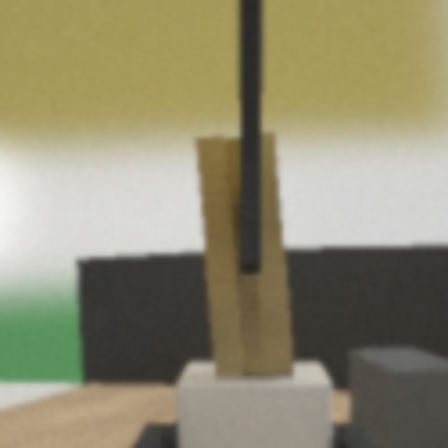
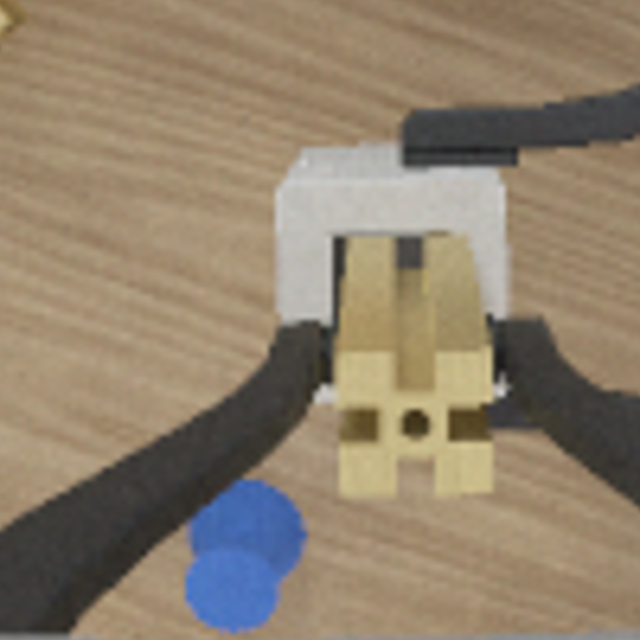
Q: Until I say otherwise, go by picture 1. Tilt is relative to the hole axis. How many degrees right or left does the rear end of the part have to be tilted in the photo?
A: 5° right.

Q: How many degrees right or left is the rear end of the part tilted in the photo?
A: 5° left.

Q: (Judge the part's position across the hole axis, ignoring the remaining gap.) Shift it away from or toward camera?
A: Away
